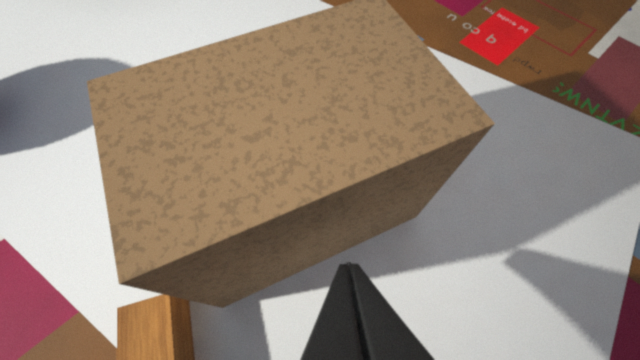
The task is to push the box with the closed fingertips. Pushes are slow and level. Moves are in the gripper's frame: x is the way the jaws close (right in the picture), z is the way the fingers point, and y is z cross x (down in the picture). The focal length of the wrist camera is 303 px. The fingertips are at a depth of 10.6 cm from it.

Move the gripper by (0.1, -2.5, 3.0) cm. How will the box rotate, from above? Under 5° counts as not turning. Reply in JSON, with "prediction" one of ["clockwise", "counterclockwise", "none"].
{"prediction": "counterclockwise"}

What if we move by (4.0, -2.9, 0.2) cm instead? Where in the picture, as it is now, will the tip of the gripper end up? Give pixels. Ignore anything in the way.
(477, 190)

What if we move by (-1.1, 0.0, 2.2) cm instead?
(316, 234)

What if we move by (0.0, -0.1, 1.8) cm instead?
(344, 238)
